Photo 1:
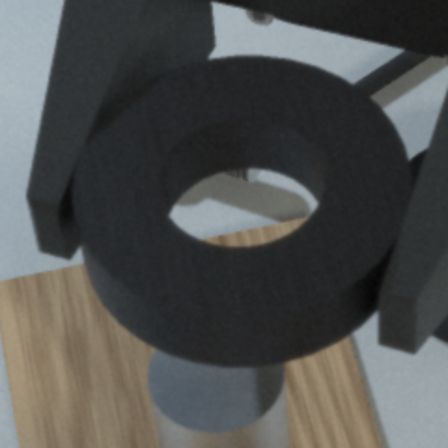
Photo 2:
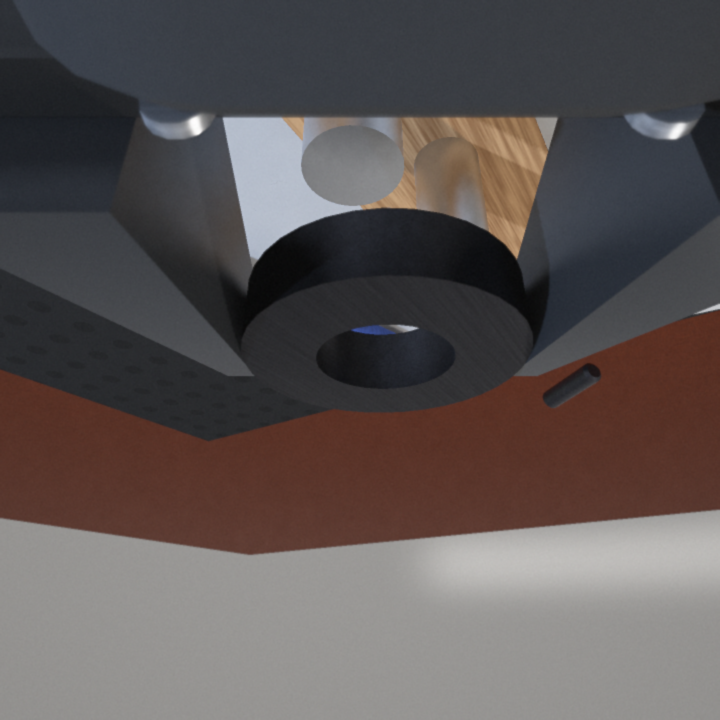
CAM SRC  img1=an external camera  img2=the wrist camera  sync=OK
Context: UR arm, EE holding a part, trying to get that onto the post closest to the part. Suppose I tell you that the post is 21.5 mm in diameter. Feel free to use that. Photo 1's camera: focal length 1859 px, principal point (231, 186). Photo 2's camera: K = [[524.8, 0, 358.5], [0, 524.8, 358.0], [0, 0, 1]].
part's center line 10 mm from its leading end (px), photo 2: (385, 352)
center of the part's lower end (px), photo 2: (383, 301)
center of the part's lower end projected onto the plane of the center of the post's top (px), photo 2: (380, 157)
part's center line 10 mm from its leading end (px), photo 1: (241, 186)
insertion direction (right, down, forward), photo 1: [0.06, 0.62, 0.78]
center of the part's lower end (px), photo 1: (245, 230)
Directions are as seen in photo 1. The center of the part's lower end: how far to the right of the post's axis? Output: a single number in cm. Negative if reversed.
0.64
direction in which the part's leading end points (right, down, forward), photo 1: [0.06, 0.62, 0.78]
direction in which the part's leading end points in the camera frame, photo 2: [0.00, -0.89, 0.46]
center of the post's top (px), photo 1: (216, 373)
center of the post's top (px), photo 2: (352, 169)
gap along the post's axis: 3.51 cm
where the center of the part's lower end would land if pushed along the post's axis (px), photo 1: (257, 367)
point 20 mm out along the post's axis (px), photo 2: (352, 244)
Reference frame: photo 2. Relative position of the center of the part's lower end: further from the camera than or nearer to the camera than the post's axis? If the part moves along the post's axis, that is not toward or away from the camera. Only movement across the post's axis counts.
nearer
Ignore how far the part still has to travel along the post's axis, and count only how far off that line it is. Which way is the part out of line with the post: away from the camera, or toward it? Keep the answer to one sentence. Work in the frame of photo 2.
It is out of line toward the camera.
